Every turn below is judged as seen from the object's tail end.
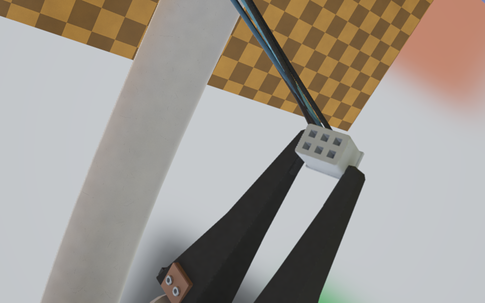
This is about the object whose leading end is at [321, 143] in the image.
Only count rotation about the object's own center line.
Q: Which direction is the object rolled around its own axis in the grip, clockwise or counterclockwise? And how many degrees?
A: 20° clockwise
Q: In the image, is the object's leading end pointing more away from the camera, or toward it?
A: Toward
